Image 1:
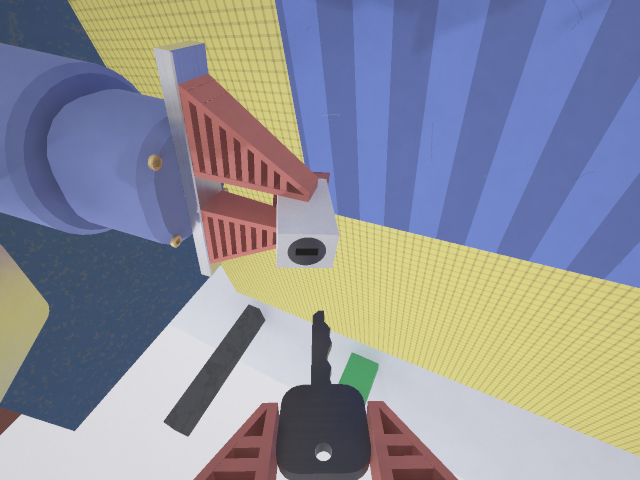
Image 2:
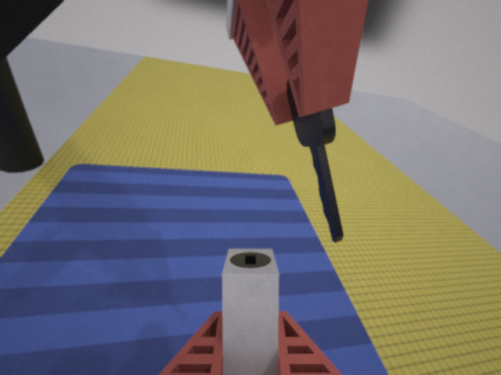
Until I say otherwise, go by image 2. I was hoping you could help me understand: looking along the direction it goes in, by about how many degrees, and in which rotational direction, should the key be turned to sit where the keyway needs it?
6.7° clockwise
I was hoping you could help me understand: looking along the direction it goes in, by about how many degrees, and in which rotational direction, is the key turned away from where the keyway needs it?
6.7° counterclockwise
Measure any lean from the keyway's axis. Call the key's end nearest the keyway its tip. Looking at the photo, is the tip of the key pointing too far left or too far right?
It's pointing too far right.
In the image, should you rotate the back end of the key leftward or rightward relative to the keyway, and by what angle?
Rightward, 13.9°
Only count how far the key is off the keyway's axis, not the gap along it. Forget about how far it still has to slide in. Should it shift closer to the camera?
Yes
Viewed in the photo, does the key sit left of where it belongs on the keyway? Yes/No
No
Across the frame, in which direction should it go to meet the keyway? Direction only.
left
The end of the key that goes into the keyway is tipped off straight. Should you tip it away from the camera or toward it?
toward
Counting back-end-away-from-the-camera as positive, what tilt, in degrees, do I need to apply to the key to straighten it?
10.7 degrees
